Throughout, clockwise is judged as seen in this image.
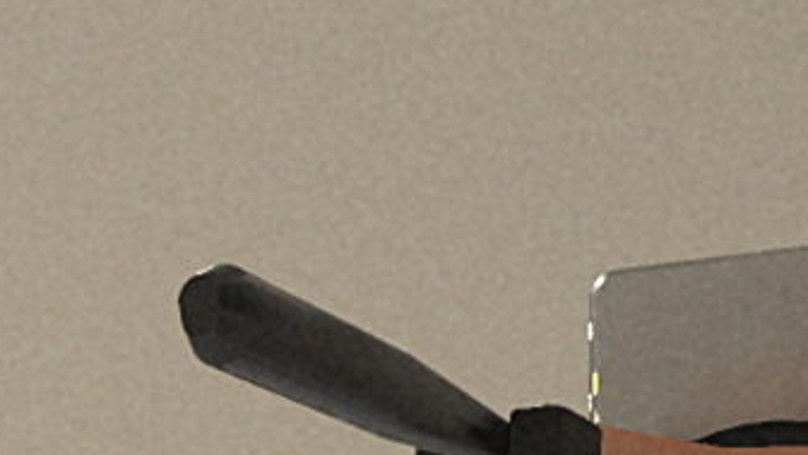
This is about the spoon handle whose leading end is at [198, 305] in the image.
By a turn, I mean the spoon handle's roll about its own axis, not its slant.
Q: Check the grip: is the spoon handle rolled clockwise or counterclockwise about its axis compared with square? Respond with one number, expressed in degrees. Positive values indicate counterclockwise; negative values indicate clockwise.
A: 17
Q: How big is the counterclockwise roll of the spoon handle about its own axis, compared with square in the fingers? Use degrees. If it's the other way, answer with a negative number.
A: 17
